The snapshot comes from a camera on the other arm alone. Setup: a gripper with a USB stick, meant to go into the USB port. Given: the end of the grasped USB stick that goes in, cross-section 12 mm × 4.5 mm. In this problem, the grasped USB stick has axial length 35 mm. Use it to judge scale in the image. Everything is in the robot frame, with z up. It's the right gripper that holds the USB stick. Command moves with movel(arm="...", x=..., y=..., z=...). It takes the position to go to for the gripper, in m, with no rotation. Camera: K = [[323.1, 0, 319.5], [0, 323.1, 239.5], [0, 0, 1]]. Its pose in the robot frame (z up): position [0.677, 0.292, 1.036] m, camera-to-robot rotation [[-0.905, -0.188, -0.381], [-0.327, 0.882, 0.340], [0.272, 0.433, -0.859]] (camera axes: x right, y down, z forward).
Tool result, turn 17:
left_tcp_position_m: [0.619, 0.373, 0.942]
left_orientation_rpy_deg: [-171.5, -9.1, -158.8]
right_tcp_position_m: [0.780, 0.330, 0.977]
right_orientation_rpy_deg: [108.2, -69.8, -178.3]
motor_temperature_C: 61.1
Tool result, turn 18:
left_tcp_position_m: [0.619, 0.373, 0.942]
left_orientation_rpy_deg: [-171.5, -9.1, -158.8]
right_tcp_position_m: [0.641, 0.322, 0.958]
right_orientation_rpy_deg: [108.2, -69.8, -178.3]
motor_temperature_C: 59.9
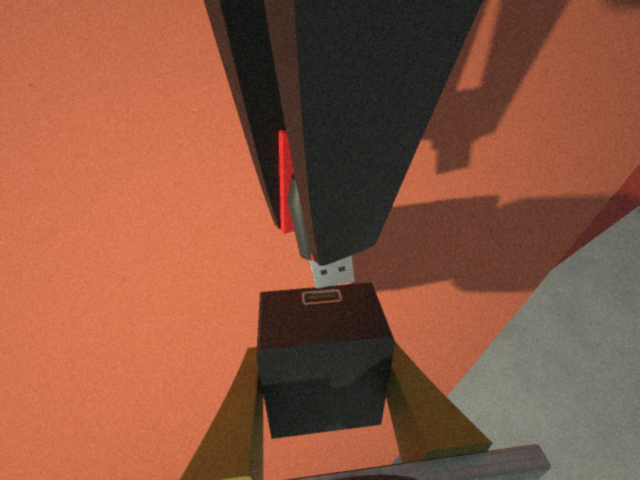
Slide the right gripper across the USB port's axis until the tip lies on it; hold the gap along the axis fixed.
movel(arm="right", x=0.642, y=0.322, z=0.948)
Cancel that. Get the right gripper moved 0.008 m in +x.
movel(arm="right", x=0.649, y=0.322, z=0.958)
